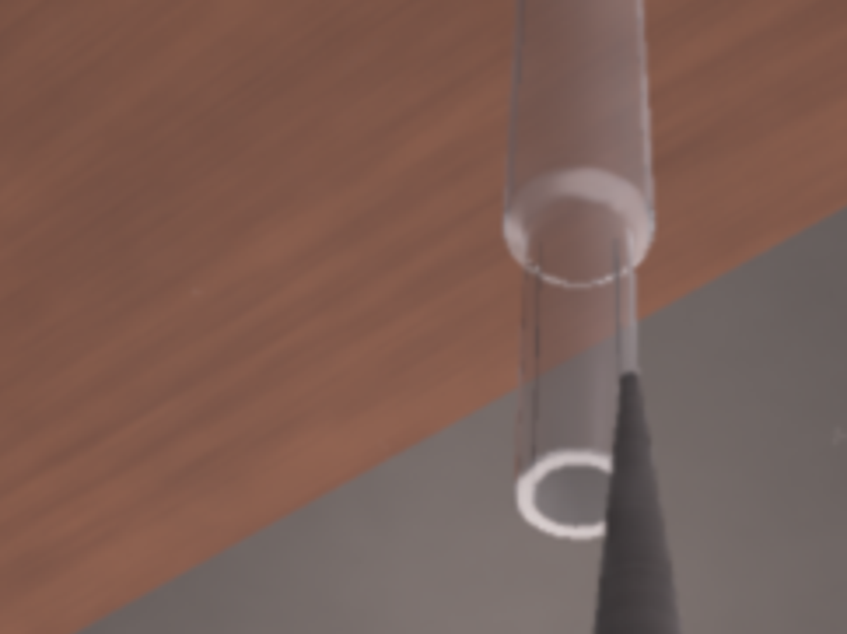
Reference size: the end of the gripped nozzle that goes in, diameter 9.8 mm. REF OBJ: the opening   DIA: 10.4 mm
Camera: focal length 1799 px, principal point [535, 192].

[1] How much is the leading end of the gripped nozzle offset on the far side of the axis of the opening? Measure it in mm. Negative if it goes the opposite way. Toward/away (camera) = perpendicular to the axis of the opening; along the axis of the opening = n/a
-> -26.5

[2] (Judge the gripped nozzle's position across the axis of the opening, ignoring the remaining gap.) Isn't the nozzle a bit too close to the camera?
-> Yes

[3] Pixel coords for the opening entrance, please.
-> [578, 496]

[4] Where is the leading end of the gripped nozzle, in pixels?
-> [630, 379]

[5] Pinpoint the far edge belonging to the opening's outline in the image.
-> [579, 528]

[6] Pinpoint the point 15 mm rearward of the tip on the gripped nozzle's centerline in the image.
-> [633, 493]

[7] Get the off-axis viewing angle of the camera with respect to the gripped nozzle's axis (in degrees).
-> 43

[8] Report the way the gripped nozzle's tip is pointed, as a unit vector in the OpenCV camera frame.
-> [0.02, -0.61, 0.79]

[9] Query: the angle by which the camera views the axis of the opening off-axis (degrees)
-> 47

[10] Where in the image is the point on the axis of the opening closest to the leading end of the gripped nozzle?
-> [578, 560]

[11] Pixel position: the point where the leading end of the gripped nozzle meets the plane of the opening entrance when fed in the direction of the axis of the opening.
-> [628, 316]
